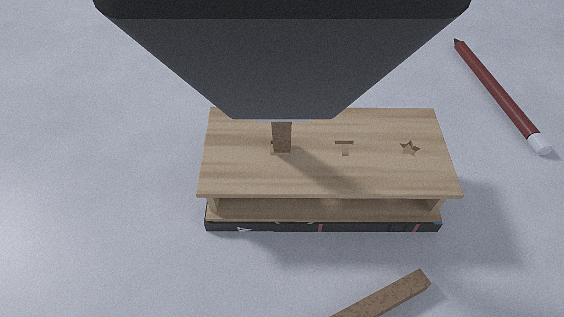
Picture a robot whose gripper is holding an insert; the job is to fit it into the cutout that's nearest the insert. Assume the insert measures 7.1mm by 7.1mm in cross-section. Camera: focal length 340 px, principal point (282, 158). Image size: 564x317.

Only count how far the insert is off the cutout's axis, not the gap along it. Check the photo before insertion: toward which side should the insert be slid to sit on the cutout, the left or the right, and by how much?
The left, 0.9 mm

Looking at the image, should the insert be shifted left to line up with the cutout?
Yes

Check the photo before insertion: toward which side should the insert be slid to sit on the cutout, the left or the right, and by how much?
The left, 0.9 mm

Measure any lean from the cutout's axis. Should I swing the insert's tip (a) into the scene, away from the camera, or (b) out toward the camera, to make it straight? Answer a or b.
b
